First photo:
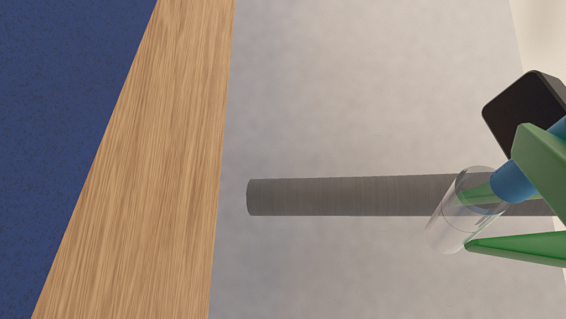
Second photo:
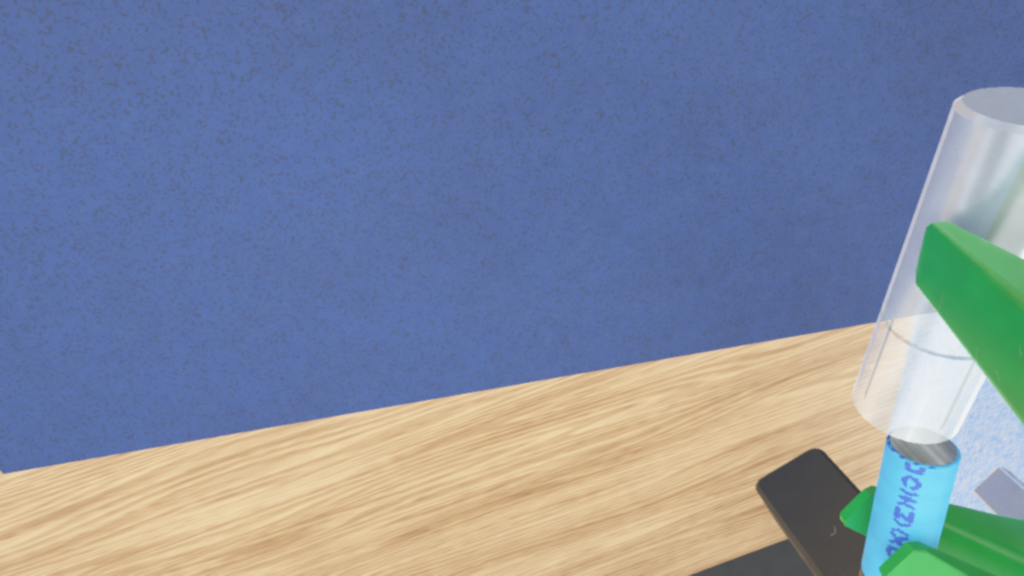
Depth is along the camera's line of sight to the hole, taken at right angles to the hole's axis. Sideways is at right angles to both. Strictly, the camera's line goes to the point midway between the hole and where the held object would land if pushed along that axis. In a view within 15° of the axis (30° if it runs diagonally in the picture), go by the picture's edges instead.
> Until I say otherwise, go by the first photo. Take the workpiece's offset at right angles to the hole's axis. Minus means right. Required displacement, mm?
4.9 mm
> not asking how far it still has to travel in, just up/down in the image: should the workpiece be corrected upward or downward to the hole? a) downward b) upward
b
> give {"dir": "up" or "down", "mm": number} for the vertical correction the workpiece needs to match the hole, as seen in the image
{"dir": "up", "mm": 1.1}
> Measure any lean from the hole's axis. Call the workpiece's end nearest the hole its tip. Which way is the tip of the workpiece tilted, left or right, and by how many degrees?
Left, 10 degrees
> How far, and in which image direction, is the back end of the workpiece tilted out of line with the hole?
10° to the right
